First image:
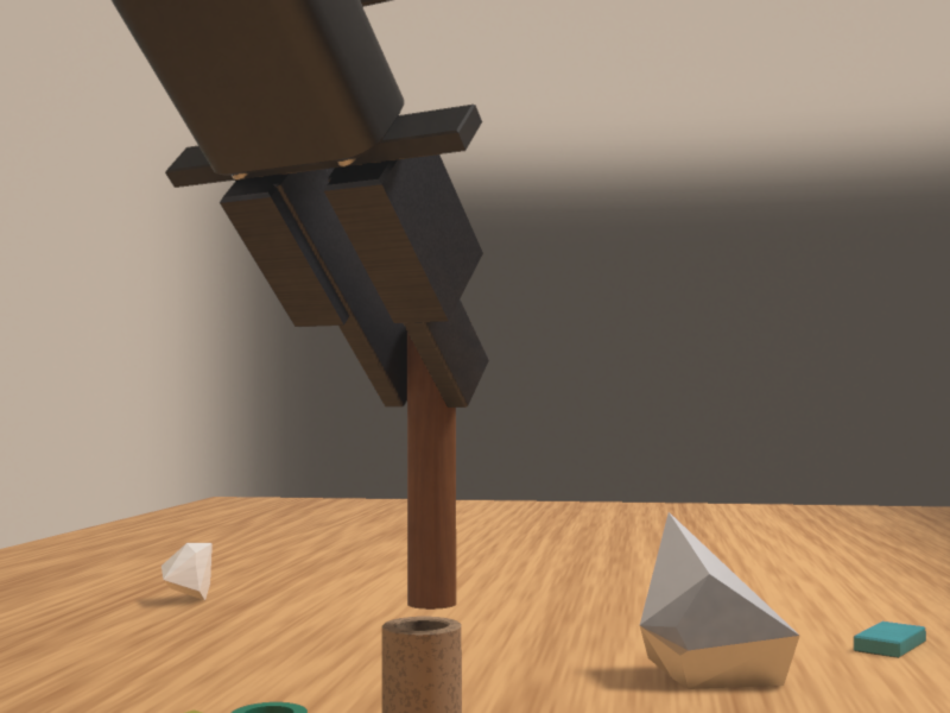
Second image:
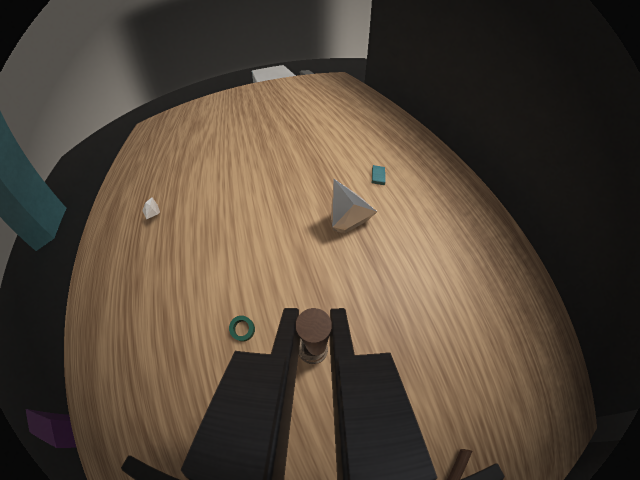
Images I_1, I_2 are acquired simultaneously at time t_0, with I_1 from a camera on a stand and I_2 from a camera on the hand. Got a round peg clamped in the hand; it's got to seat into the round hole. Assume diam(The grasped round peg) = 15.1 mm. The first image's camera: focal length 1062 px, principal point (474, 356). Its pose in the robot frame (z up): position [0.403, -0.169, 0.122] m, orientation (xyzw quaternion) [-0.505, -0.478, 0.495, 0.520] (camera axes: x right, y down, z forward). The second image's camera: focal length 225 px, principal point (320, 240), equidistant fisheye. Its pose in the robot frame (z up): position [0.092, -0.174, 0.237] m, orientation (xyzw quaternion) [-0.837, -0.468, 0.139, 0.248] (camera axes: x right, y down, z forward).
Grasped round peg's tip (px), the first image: (432, 604)
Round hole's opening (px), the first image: (421, 624)
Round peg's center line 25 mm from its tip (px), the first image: (431, 522)
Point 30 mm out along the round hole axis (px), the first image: (421, 527)
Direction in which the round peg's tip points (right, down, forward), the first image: [0.00, 1.00, -0.03]
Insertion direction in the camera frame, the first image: [0.00, 1.00, -0.03]
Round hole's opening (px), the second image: (311, 346)
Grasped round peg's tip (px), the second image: (316, 346)
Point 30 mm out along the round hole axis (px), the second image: (310, 341)
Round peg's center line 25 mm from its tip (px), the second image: (316, 342)
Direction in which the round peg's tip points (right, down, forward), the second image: [0.00, 0.55, 0.84]
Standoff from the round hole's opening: 6.7 mm
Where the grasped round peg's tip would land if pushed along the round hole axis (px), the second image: (316, 346)
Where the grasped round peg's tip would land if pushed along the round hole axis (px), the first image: (432, 626)
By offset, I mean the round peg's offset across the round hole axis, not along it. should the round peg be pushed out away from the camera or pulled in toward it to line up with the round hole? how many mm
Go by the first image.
pushed out away from the camera, 2.8 mm
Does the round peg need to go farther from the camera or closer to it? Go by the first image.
Farther from the camera, by 2.8 mm.
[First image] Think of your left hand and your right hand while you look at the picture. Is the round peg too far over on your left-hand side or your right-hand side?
It's too far over on the right-hand side.
